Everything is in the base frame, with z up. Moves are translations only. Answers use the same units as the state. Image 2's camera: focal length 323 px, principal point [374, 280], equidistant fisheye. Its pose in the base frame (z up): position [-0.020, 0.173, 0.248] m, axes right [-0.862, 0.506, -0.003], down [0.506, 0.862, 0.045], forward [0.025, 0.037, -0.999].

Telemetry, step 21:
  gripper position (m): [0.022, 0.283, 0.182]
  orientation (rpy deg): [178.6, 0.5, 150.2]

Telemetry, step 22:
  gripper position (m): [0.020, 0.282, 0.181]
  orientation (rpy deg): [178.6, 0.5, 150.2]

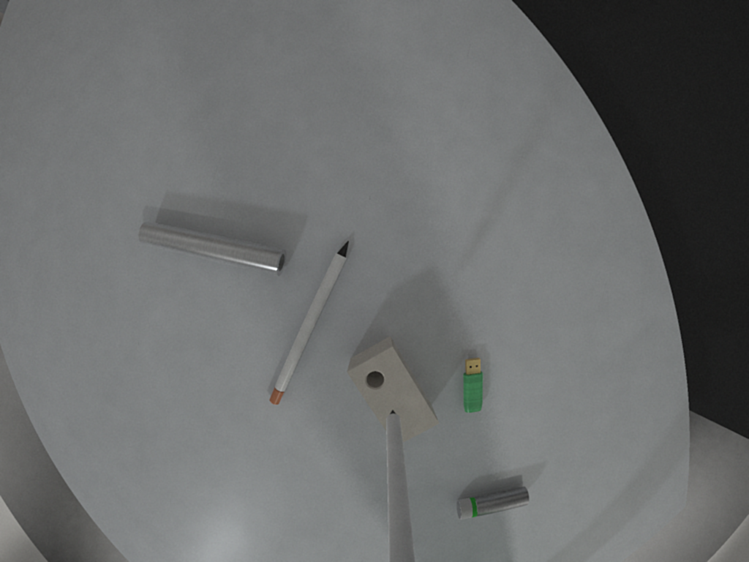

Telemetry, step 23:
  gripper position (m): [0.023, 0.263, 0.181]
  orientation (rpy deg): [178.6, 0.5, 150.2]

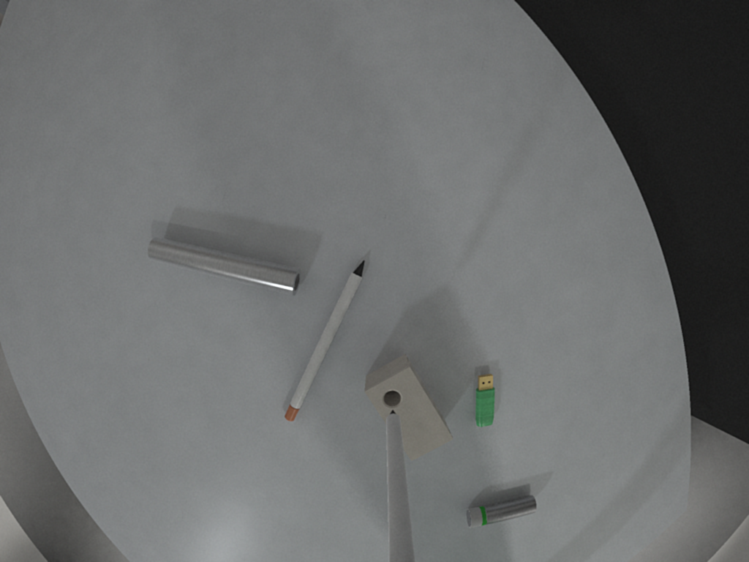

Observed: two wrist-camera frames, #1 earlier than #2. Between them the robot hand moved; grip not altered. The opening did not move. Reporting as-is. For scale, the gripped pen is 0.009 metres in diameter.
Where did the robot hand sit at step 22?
[0.020, 0.282, 0.181]
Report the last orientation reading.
[178.6, 0.5, 150.2]
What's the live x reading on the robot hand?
0.023 m
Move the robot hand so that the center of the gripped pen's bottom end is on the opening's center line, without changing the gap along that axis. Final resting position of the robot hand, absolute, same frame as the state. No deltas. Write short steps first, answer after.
Now at [0.023, 0.263, 0.181]
Move by [-0.001, 0.000, 0.000]
x: 0.023 - 0.001 = 0.022
y: 0.263 + 0.000 = 0.263
z: 0.181 + 0.000 = 0.181
So: [0.022, 0.263, 0.181]
